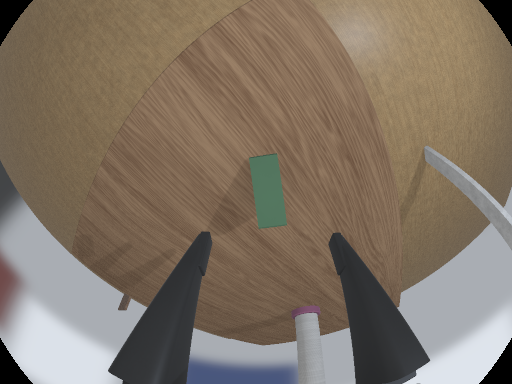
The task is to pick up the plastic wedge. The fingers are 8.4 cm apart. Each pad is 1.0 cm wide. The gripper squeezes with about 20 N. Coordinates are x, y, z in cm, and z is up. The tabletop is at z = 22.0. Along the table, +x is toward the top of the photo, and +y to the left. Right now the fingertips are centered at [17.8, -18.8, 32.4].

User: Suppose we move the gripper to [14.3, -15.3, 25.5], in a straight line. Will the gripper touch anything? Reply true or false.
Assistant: true

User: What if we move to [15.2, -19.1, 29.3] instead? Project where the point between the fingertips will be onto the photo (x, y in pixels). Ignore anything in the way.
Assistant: [273, 232]

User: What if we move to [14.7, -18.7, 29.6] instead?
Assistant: [268, 238]

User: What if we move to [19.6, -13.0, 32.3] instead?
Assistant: [185, 216]

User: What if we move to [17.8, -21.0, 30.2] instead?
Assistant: [300, 218]
